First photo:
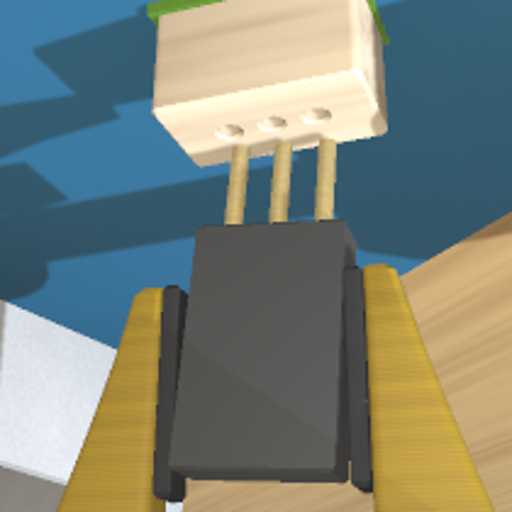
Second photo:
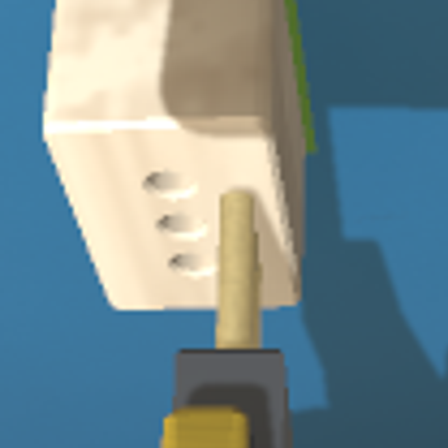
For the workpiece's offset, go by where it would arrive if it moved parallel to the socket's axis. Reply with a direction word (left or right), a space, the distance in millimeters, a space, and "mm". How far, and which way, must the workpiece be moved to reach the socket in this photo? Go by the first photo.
left 1.3 mm
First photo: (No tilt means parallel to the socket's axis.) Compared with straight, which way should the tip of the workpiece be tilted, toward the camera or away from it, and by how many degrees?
Away from the camera, 2°
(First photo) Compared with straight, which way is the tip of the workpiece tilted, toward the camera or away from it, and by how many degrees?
Toward the camera, 2°
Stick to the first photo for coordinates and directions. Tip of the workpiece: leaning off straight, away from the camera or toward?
Toward
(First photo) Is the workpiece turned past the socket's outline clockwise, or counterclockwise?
clockwise
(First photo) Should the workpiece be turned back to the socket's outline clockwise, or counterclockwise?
counterclockwise
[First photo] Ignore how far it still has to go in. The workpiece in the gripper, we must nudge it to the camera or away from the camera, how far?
To the camera, 3.6 mm.
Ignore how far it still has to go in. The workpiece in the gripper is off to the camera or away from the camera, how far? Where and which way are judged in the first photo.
Away from the camera, 3.6 mm.
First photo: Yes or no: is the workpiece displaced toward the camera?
No
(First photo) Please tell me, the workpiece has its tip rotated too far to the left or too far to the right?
Too far to the right.
